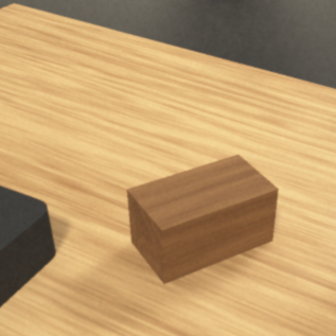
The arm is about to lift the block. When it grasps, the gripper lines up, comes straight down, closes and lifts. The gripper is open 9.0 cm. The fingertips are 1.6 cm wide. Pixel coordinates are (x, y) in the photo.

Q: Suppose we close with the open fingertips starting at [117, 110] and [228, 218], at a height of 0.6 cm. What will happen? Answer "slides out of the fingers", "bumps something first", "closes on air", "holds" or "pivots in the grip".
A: bumps something first
